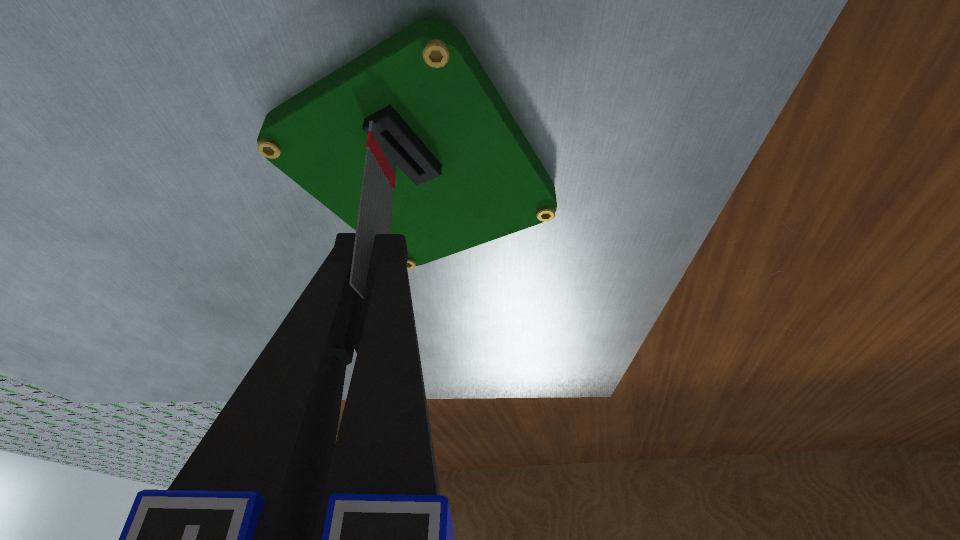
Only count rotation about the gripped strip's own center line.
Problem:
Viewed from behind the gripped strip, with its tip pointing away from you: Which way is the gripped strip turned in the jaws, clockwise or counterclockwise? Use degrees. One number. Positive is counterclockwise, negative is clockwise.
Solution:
14

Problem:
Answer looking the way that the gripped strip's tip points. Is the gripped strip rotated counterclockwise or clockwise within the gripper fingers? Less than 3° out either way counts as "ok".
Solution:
counterclockwise

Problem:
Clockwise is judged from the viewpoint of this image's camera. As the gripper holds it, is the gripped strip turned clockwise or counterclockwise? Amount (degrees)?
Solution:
14° counterclockwise
